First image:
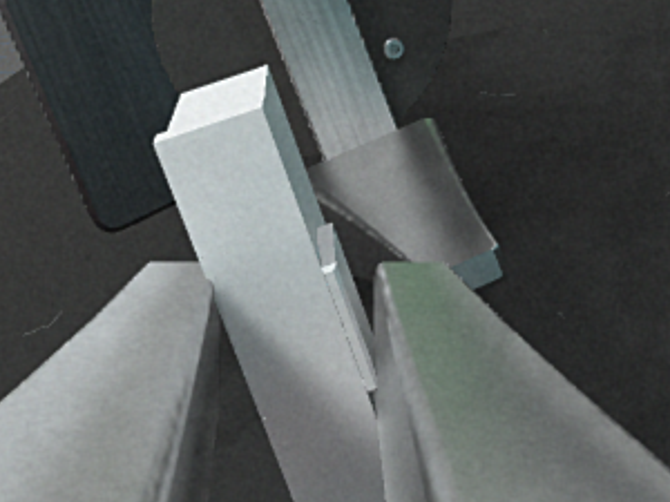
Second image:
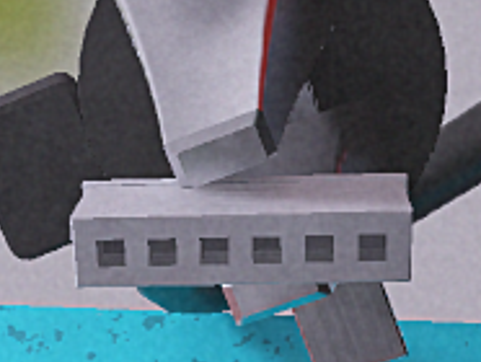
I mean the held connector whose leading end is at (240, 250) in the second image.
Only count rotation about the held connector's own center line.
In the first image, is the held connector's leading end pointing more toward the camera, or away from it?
away
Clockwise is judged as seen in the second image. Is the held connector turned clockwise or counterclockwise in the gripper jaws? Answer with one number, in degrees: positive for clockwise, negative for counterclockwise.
+19
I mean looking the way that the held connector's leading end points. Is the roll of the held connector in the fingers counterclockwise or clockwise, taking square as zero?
counterclockwise
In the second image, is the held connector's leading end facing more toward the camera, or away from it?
toward
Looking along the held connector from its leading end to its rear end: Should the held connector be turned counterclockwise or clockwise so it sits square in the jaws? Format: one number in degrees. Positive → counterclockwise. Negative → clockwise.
+19
